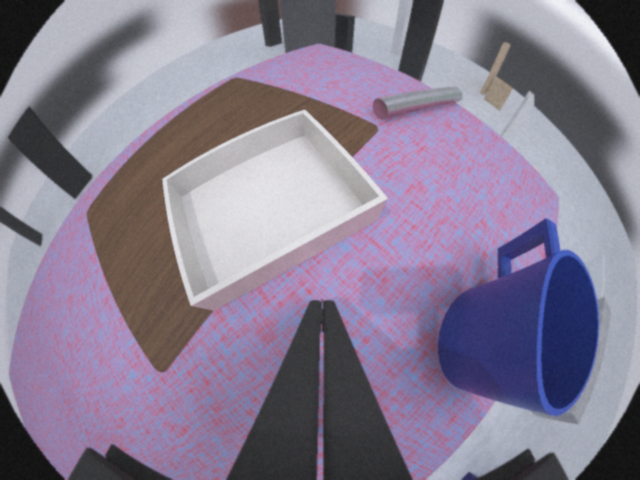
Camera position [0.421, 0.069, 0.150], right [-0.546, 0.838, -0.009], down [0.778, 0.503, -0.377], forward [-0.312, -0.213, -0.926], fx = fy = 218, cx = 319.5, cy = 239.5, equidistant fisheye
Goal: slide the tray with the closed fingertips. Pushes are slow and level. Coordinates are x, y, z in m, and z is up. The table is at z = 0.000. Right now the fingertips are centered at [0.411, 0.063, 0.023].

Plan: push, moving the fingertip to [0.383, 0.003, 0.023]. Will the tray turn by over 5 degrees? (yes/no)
no

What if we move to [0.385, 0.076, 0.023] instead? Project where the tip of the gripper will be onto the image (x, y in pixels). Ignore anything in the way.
[364, 279]
